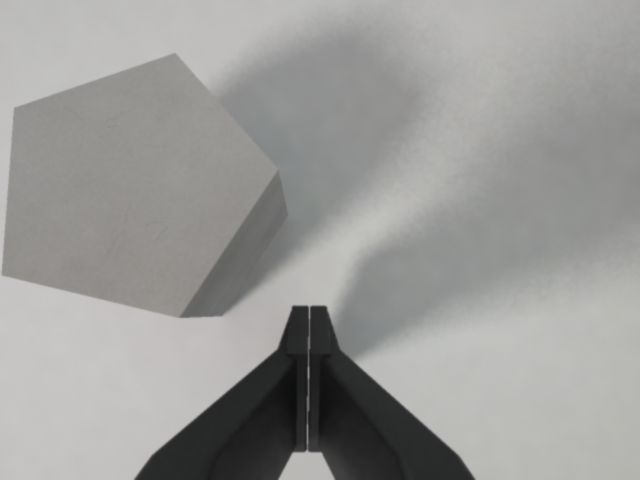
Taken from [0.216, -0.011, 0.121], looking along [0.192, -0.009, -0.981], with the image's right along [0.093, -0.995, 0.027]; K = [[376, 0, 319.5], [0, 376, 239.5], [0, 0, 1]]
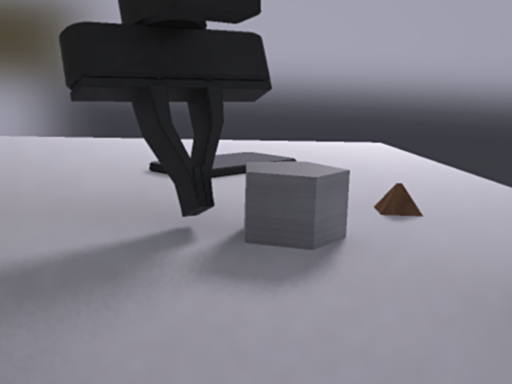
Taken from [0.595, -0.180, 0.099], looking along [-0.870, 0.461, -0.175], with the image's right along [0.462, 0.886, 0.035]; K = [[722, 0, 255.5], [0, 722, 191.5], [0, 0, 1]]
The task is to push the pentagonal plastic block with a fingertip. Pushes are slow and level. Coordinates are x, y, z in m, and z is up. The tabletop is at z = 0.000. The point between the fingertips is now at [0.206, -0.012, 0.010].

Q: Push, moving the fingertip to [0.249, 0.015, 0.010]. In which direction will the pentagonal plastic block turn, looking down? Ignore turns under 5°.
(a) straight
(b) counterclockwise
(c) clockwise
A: b

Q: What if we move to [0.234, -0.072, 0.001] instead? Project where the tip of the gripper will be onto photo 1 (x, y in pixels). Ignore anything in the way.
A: [501, 275]

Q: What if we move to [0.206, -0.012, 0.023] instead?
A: [308, 351]

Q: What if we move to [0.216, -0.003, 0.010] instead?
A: [281, 310]
